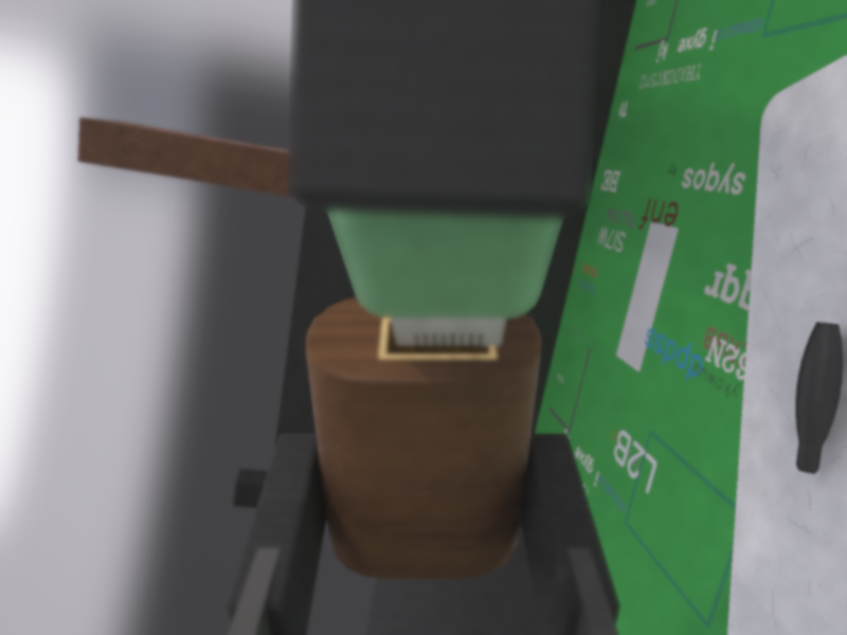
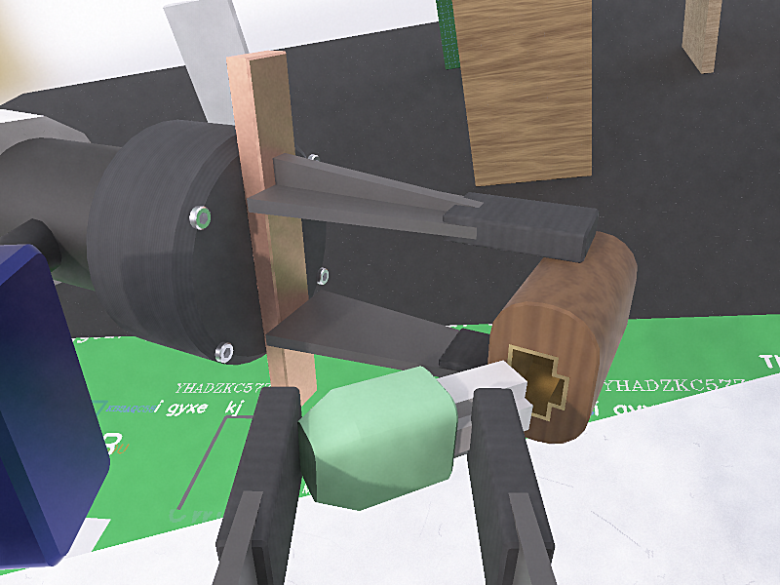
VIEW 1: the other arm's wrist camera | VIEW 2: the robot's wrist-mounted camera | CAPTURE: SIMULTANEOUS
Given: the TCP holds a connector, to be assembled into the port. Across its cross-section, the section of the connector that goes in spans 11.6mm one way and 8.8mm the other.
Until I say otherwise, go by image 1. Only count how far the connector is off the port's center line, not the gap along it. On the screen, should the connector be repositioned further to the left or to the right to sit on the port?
It should be repositioned further to the left.

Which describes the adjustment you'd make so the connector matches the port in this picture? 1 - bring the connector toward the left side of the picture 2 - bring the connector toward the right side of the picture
1

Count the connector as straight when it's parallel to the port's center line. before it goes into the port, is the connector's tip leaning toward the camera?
no

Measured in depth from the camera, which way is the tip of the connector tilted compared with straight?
Away from the camera

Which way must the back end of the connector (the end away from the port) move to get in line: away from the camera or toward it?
Away from the camera

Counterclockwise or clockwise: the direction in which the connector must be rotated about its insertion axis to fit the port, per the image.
counterclockwise

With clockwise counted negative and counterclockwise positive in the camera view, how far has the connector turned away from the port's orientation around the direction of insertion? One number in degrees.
-2°

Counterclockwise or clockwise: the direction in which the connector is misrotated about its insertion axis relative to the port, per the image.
clockwise

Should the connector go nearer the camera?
No

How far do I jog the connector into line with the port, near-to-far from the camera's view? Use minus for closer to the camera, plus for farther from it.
+1.7 mm

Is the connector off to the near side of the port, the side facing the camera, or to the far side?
near
